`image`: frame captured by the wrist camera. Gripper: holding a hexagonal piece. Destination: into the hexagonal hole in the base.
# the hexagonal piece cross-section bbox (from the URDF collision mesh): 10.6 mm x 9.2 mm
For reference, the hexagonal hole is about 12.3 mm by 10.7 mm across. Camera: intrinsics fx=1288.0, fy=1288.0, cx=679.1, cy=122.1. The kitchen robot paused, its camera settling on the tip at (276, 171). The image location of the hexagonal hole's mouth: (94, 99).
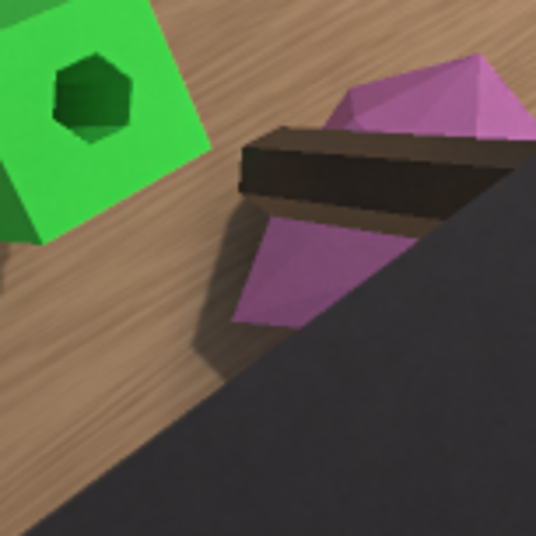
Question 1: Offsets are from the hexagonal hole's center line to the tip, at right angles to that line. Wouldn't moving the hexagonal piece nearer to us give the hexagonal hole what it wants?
Yes

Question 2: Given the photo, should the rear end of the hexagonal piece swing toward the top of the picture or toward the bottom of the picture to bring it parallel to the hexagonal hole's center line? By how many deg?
up, 2.1 degrees

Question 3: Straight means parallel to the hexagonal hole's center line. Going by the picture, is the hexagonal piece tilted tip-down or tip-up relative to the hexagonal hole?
tip-up

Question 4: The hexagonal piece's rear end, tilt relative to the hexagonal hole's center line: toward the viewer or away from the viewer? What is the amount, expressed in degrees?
toward, 9.5 degrees

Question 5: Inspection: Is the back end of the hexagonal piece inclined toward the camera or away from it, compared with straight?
The back end is inclined 9.5° toward the camera.
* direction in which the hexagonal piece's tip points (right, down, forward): [-0.71, -0.03, 0.70]
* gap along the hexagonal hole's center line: 36.8 mm
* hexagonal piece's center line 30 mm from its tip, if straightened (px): (462, 174)
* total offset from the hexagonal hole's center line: 9.3 mm
